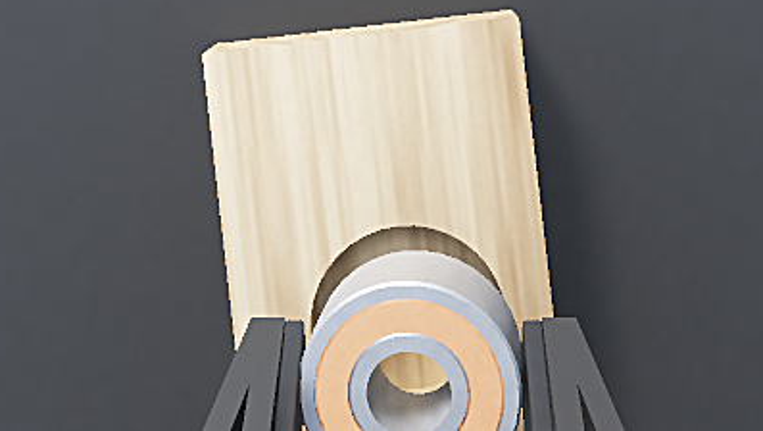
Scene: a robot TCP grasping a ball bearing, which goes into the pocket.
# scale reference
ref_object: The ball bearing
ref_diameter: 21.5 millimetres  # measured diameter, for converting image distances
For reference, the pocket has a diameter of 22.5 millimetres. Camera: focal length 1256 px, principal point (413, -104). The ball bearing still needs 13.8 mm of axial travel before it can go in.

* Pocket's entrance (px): (408, 324)
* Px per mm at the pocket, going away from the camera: 8.8
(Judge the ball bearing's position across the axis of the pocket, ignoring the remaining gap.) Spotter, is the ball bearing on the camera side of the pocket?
Yes
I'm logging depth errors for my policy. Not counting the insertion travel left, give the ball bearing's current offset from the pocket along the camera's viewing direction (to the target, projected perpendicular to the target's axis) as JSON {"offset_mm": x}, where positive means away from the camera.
{"offset_mm": -1.4}
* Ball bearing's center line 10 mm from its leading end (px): (408, 393)
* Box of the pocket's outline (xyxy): [310, 225, 506, 422]
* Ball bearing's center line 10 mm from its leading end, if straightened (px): (418, 391)
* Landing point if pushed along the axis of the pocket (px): (417, 311)
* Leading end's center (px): (417, 354)
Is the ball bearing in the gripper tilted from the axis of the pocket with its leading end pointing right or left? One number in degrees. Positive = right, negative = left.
5
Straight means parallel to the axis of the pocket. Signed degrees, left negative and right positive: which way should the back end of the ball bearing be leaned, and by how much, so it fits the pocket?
+5°
